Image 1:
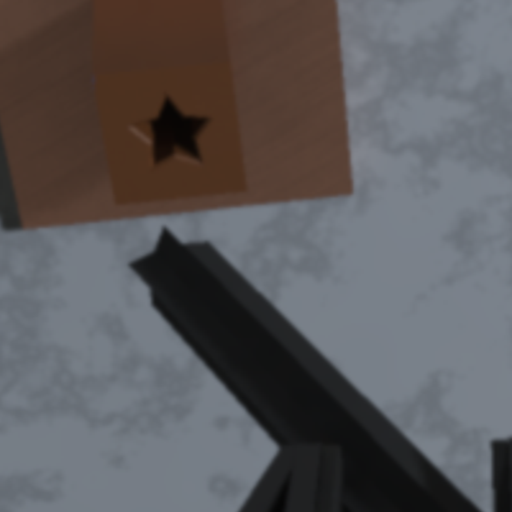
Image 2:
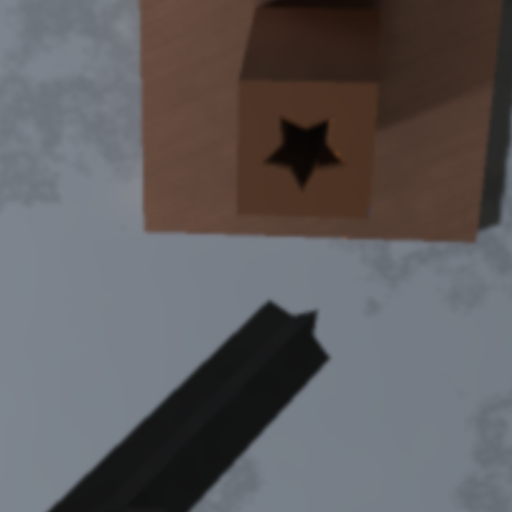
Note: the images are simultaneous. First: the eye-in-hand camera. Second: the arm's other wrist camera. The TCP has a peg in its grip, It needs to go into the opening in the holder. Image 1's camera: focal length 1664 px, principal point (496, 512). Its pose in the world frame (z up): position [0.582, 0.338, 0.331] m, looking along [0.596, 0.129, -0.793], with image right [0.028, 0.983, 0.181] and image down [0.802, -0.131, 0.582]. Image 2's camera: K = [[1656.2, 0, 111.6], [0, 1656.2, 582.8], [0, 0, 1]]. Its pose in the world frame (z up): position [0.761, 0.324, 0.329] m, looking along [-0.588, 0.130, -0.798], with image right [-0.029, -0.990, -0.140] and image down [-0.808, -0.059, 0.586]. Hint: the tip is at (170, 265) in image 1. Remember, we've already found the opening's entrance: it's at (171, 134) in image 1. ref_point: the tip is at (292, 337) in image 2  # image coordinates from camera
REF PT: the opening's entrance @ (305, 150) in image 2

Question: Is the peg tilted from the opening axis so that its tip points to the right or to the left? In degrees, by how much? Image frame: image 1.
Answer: 21° left
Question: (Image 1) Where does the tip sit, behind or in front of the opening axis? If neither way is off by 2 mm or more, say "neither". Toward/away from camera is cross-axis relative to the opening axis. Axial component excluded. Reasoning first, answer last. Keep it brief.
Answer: Image 1: tip at (170, 265), opening at (171, 134)
Image 2: tip at (292, 337), opening at (305, 150)
Let g be the gap along the axis, d the offset away from image 1's camera, and s the offset to the right in image 1
s ≈ -1.2 mm
In image 1 it looks 14.4 mm out along the axis: 0.39 g + 0.92 d + 0.01 s = 14.4
In image 2 it looks 20.8 mm out along the axis: 0.37 g - 0.93 d - 0.01 s = 20.8
Solving: g = 46.3 mm, d = -3.9 mm
So: In front
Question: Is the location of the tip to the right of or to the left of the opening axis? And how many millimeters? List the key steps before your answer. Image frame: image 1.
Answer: Tip at (170, 265), opening at (171, 134)
Gap along the axis ≈ 46.2 mm
Pushed straight in, it lands at (161, 106)
Its miss has a component of 8.6 px to the left
Scale that way ≈ 7.45 px/mm
Offset = 8.6 / 7.45 = 1.2 mm
So: 1.2 mm left
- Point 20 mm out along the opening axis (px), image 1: (176, 198)
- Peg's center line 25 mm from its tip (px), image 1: (263, 362)
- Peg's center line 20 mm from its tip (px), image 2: (216, 414)
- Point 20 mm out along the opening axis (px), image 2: (297, 210)
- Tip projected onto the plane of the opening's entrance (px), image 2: (309, 180)
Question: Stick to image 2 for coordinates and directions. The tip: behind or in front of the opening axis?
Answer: Behind
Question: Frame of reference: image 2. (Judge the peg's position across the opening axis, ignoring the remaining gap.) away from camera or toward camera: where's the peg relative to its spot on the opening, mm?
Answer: away from camera, 4.1 mm
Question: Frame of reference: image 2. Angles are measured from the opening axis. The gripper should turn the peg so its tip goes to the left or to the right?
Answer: So the tip goes to the left.
